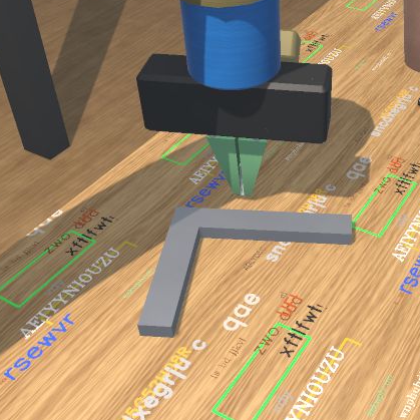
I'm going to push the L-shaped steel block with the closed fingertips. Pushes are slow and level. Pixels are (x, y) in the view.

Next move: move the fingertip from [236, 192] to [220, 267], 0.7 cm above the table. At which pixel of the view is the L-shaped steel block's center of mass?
[226, 245]

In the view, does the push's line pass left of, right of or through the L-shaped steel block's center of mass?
Through it

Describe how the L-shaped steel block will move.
It slides along with almost no turn.
